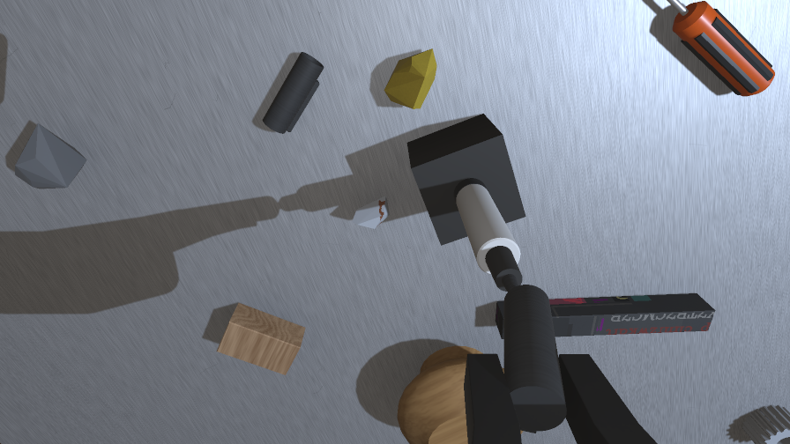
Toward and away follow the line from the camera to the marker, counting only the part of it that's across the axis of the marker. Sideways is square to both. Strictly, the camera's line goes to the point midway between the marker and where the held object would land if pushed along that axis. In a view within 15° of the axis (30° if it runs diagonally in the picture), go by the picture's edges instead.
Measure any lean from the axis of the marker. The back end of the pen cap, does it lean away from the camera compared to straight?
No
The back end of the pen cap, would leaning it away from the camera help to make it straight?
Yes
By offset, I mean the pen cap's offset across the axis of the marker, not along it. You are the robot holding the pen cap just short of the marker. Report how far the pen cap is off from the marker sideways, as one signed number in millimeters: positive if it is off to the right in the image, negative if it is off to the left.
+2 mm
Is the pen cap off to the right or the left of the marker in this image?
The right
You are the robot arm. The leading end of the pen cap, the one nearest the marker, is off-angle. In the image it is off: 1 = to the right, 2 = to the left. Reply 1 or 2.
1
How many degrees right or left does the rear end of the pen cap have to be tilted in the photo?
12° right.
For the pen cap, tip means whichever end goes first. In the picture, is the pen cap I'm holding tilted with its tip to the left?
No
